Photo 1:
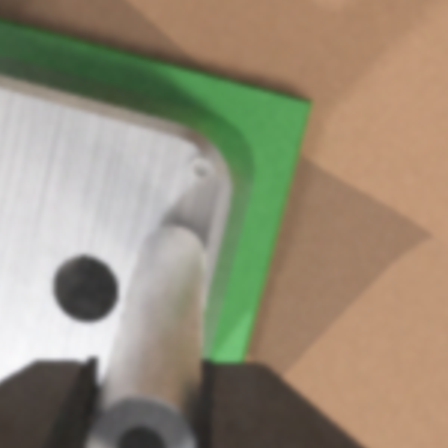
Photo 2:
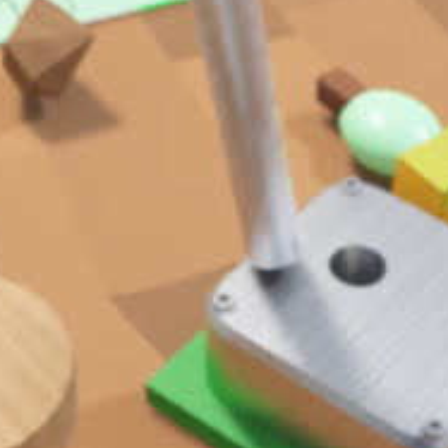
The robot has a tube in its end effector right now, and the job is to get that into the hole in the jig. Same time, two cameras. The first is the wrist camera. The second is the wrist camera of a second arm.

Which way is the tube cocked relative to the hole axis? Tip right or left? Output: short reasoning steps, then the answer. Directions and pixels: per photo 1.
Tip at (171, 259)
50 mm back along its center line: (157, 346)
If it were straight, that would be at (74, 345)
The difference has a component of 81.1 px right
At about 7.81 px/mm, that's 81.1 / 7.81 = 10.4 mm
Its rear end leans asin(10.4 / 50) = 12° that way, so its tip points left
Final answer: Left

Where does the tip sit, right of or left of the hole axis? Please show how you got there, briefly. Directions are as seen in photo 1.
Tip at (171, 259), hole at (85, 289)
Gap along the axis ≈ 3.5 mm
Pushed straight in, it lands at (176, 254)
Its miss has a component of 90.7 px right
Scale that way ≈ 5.93 px/mm
Offset = 90.7 / 5.93 = 15.3 mm
Final answer: Right

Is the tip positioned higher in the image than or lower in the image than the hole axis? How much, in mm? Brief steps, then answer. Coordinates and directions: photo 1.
Tip at (171, 259), hole at (85, 289)
Gap along the axis ≈ 3.5 mm
Pushed straight in, it lands at (176, 254)
Its miss has a component of 40.9 px up in the image
Scale that way ≈ 5.97 px/mm
Offset = 40.9 / 5.97 = 6.9 mm
Final answer: Higher, 6.9 mm
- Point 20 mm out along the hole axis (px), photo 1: (46, 320)
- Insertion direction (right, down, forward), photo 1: [0.30, -0.20, 0.94]
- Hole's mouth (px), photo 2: (357, 265)
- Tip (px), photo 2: (273, 250)
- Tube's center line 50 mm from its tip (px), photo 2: (229, 22)
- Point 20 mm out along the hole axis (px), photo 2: (368, 190)
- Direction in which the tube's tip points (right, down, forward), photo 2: [0.13, 0.68, 0.72]
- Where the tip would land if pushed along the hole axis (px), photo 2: (273, 262)
